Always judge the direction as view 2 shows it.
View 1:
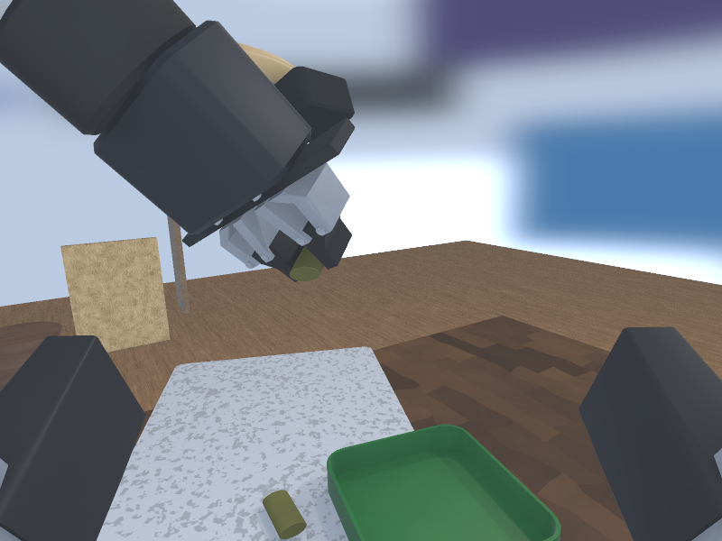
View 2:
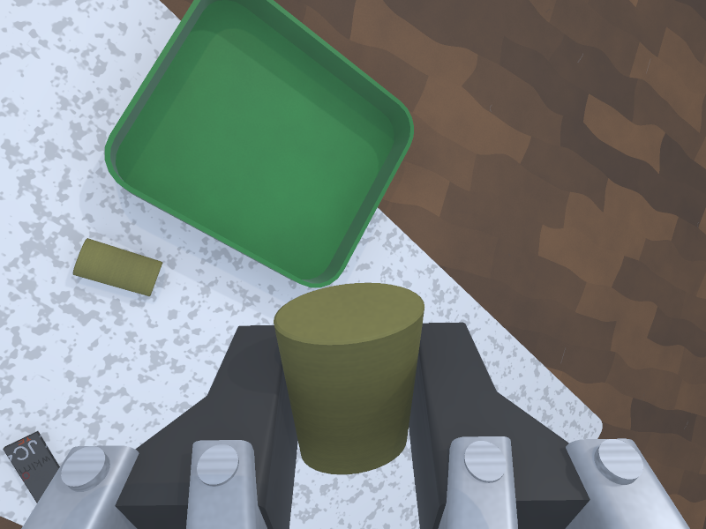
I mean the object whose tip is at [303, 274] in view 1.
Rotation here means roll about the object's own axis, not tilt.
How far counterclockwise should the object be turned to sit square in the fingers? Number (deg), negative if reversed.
-9
